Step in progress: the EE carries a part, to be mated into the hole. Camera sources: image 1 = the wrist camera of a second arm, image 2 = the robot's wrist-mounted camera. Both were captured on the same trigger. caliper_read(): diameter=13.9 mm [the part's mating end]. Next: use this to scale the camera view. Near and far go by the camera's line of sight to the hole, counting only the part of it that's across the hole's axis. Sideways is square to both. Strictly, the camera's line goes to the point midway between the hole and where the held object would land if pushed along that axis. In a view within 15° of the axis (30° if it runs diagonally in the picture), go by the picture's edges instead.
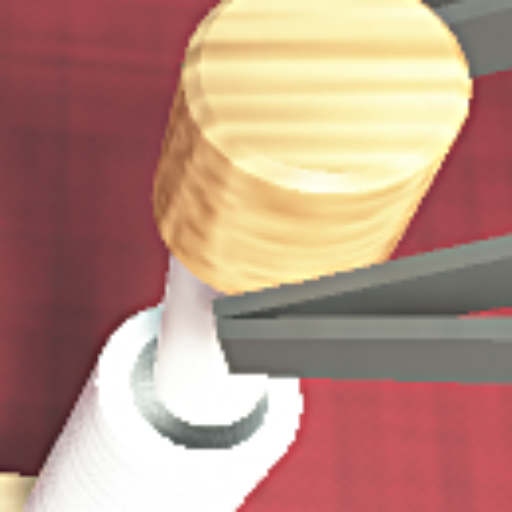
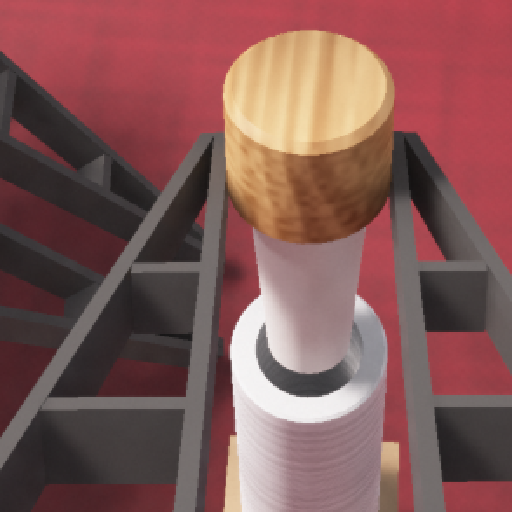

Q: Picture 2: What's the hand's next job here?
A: Swing the part's back end 7 degrees toward the camera, pivoting on its bottom. Then guide it straight in.
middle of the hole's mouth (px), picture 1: (199, 388)
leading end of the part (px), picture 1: (207, 377)
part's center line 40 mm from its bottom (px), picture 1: (304, 129)
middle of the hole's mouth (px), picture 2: (309, 347)
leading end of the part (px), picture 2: (309, 339)
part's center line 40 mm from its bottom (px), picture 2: (308, 126)
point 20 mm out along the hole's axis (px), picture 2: (308, 266)
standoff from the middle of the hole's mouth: 2.4 mm
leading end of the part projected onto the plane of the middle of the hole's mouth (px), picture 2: (309, 348)
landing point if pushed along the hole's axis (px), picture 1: (200, 388)
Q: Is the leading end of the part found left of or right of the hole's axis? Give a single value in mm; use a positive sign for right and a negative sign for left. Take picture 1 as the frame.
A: 0.1
